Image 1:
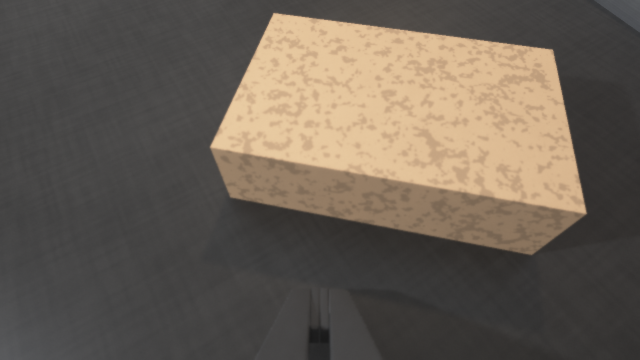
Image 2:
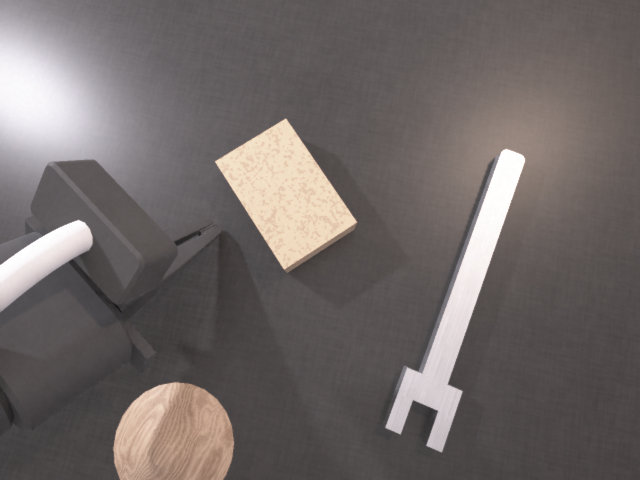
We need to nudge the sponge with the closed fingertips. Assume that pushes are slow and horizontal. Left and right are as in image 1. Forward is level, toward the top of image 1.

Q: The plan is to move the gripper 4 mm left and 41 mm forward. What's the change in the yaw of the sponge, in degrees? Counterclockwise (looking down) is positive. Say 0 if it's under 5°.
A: -14

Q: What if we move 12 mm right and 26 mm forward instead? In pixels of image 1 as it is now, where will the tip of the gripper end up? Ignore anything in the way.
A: [360, 204]
